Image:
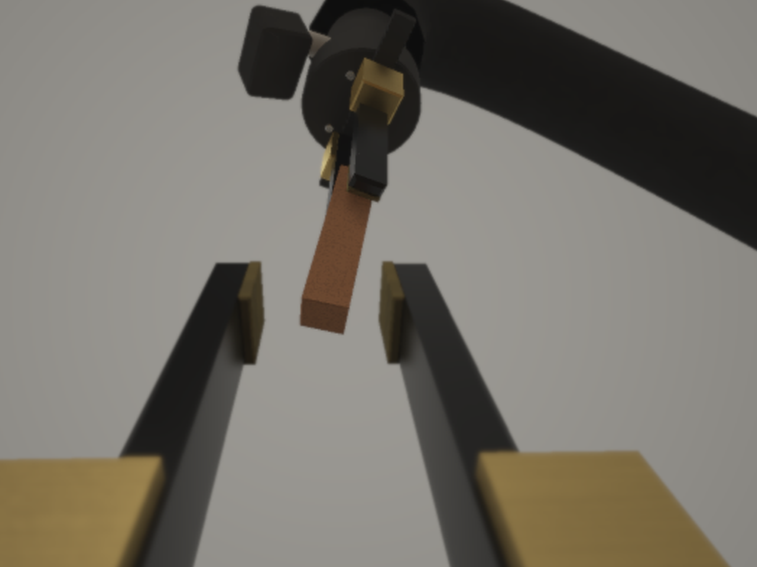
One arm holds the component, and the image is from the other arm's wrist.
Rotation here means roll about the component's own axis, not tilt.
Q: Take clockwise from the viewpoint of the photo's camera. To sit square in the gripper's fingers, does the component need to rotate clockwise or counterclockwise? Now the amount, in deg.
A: Clockwise, 15 degrees
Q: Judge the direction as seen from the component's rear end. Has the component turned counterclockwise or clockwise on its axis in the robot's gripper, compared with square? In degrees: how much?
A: Clockwise, 15 degrees
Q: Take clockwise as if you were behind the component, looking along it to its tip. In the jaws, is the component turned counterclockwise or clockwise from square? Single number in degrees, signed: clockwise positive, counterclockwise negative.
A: +15
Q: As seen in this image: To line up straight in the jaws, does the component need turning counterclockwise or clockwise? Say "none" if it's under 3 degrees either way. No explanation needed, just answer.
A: Clockwise
